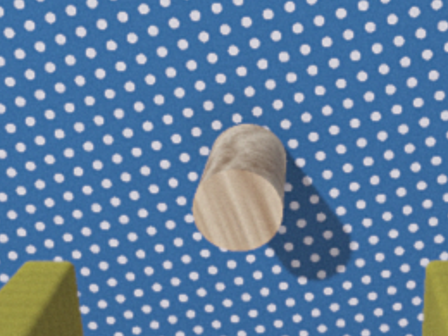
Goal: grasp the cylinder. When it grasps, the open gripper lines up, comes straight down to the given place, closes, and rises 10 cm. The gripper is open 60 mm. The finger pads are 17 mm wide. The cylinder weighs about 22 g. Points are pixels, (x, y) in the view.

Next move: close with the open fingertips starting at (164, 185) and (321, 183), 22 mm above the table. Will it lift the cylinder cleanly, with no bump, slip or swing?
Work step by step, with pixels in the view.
Way in: clear.
The fingers overlap it by 25 mm from their tips.
Width at the pads: 30 mm
Once gripped, the pads press on it head-on.
Weight: about 22 g
Center of mass: (243, 183), 1 mm horizontally from the middle of where it's gripped
The pads can hold that.
Answer: Yes.
